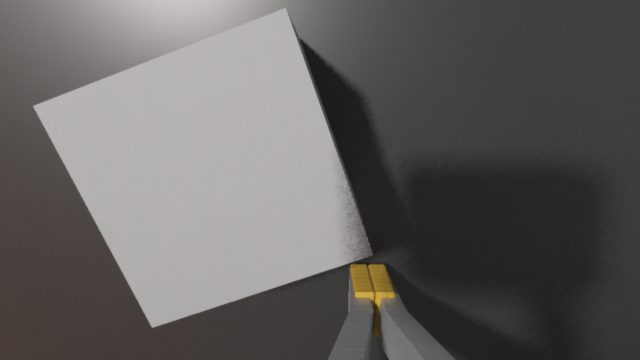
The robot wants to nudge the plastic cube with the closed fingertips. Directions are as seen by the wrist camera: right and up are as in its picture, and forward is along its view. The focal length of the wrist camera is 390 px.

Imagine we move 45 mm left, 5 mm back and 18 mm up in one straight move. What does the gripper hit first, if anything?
The plastic cube
